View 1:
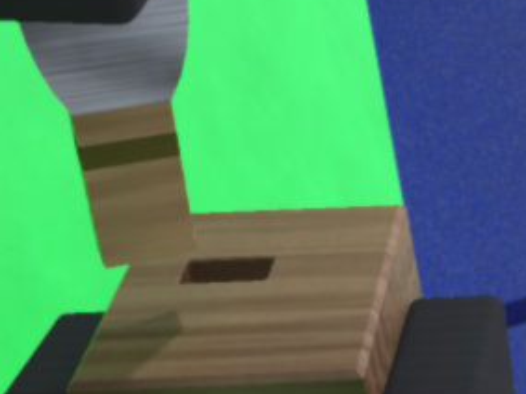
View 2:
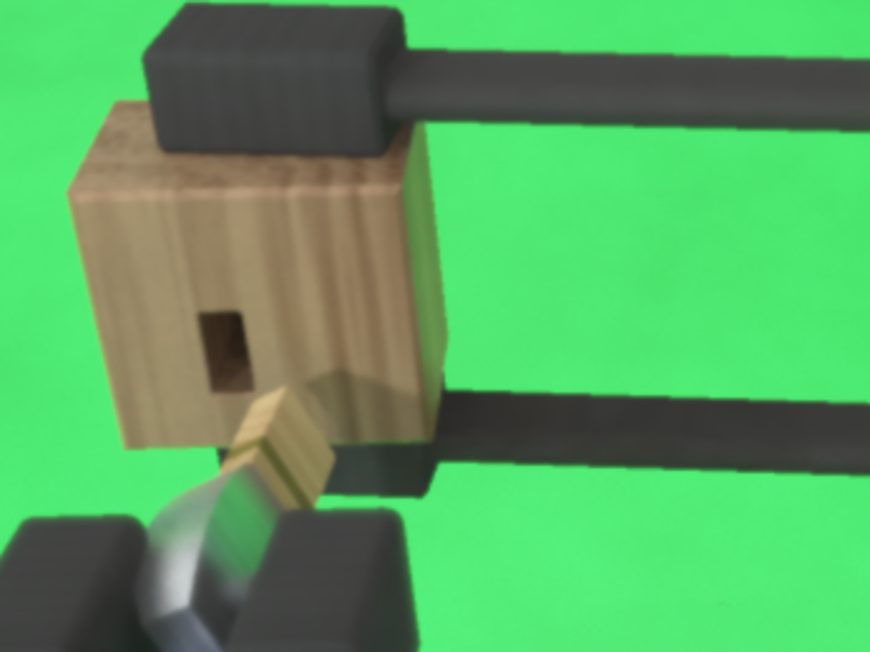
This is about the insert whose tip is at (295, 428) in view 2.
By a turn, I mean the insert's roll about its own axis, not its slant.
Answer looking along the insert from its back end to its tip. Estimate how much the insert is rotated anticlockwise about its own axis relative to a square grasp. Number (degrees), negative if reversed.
24
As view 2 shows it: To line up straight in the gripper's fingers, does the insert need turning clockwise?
Yes
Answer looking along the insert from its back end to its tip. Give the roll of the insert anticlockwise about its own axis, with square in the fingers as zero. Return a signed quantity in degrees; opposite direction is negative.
24
